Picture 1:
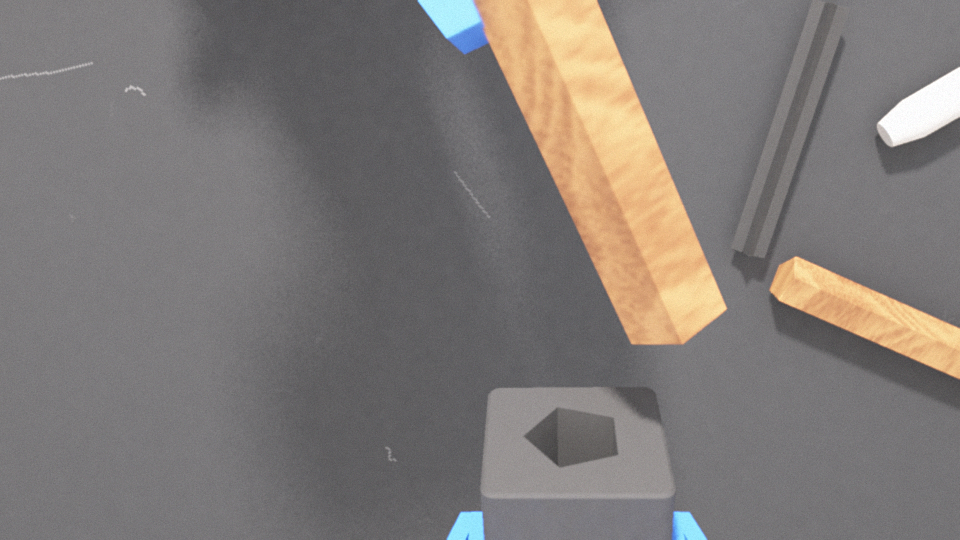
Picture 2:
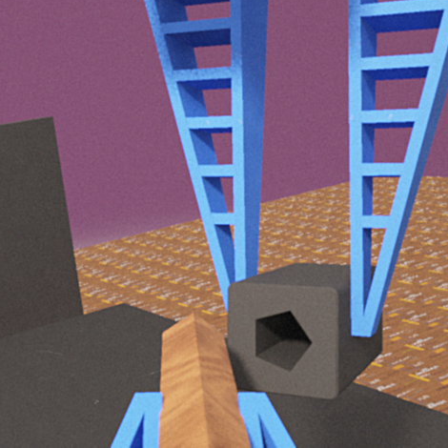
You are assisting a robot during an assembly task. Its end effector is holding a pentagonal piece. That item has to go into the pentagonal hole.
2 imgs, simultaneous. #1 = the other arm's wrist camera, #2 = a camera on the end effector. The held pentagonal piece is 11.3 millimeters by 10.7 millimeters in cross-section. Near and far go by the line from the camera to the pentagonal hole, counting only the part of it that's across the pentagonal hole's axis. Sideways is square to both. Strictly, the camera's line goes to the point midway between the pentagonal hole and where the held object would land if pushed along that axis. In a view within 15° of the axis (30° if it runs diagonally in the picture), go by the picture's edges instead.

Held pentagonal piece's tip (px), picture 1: (677, 321)
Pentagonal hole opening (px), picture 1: (574, 435)
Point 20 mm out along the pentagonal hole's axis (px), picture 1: (574, 296)
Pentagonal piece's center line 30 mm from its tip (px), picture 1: (571, 84)
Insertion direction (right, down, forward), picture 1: [0.05, 0.89, 0.46]
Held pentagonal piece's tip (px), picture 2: (192, 342)
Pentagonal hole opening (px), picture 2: (280, 340)
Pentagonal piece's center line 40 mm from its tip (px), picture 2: (199, 416)
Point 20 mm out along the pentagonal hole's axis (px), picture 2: (248, 358)
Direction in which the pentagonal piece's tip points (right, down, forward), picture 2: [0.06, -0.08, 0.99]
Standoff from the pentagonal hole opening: 17.4 mm
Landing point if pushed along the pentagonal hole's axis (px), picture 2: (224, 328)
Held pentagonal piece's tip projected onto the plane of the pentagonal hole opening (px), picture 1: (670, 442)

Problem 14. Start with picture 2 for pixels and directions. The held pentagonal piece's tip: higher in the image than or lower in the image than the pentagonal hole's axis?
Higher

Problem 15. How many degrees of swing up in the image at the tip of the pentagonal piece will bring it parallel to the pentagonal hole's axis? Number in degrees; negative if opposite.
-15

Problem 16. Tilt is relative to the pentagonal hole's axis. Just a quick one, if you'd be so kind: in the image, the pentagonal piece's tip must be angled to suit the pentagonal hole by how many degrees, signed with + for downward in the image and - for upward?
+15°

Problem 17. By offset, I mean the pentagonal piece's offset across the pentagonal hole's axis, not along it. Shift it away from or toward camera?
Toward

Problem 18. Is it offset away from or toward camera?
Away

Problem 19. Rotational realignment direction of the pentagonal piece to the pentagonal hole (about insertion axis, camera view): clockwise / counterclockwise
clockwise

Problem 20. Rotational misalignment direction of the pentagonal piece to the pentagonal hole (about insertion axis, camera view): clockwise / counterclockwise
counterclockwise

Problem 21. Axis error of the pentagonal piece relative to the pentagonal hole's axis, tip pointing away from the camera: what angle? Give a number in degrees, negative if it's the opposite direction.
+19

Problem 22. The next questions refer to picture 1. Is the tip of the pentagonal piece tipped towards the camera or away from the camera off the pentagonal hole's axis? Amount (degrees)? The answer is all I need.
Towards, 2°

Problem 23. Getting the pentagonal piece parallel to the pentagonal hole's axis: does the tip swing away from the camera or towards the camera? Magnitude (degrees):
Away, 2°

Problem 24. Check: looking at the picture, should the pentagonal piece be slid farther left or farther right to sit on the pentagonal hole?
Farther left

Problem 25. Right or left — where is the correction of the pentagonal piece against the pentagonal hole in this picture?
Left
